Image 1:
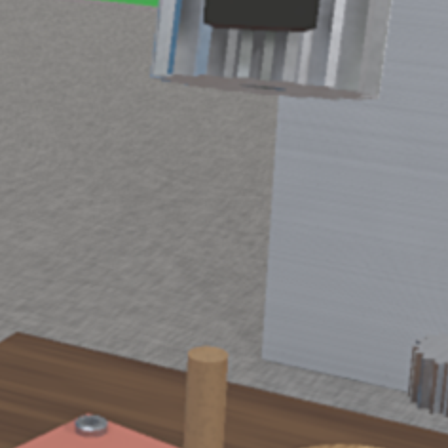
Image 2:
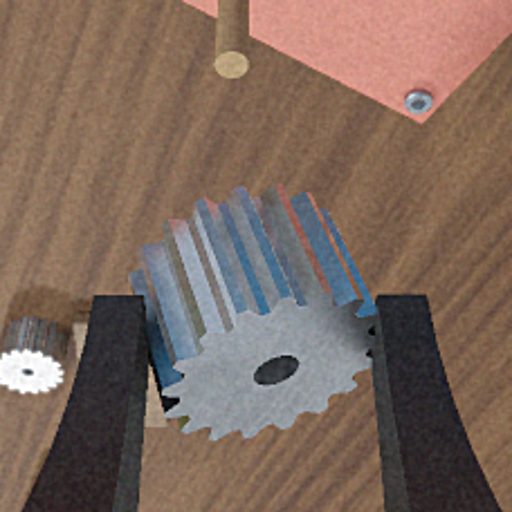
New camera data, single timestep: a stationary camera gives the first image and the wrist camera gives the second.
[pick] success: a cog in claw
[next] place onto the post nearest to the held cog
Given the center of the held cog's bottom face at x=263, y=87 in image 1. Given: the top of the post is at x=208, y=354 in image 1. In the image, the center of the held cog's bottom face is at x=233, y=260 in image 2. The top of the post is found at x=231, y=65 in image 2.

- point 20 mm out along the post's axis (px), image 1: x=215, y=203
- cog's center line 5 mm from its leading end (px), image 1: x=268, y=44
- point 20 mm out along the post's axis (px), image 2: x=228, y=155
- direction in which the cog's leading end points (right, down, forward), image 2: [-0.30, -0.61, 0.73]
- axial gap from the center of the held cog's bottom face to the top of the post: 34 mm
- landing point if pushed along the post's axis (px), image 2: x=237, y=90
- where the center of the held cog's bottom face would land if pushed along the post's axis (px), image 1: x=247, y=354

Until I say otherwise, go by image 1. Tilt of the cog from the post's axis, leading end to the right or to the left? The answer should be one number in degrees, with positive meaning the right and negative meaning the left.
-4

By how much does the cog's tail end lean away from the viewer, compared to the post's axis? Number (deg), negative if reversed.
+18

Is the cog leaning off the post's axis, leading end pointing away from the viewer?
no
